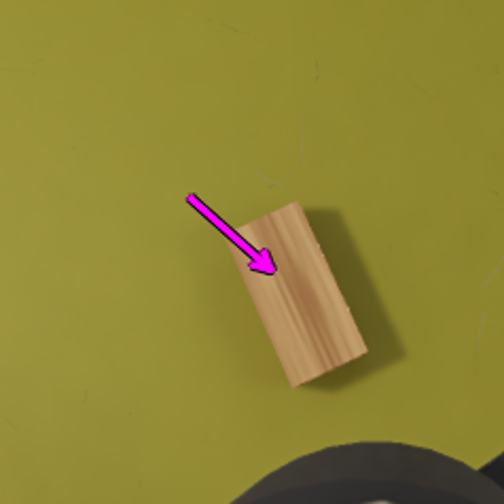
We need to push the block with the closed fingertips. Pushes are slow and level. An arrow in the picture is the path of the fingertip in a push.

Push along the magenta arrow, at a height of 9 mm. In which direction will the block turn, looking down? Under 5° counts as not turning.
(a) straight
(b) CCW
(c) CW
a
